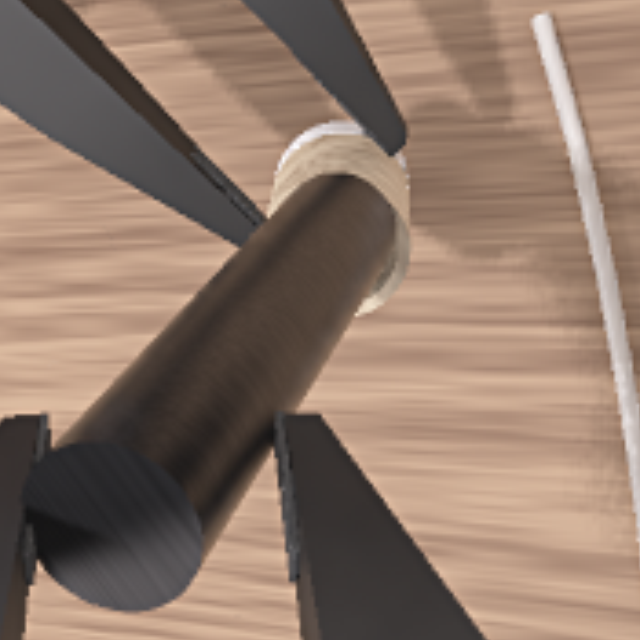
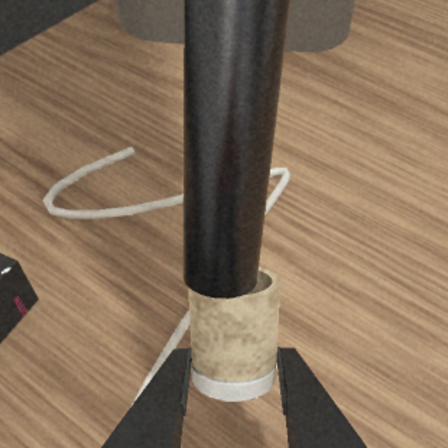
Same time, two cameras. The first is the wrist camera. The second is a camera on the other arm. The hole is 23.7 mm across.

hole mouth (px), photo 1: (335, 252)
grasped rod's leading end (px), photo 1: (337, 230)
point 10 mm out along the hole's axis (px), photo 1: (333, 273)
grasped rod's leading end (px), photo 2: (220, 277)
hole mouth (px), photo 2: (234, 280)
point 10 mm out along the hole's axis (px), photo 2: (234, 249)
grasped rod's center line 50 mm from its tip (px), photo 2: (231, 98)
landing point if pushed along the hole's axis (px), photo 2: (220, 284)
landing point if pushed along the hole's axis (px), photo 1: (338, 225)
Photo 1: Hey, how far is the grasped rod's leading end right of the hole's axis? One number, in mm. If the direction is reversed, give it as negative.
0.1
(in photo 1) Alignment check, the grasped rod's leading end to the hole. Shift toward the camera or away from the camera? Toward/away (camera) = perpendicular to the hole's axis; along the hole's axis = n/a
away
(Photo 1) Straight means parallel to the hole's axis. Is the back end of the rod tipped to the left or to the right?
left
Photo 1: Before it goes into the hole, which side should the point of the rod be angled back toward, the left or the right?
It should be angled back toward the left.
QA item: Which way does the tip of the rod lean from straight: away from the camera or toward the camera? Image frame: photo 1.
The tip leans 4° away from the camera.
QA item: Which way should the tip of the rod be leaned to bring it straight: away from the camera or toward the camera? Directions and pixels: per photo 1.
The tip should be leaned 4° toward the camera.
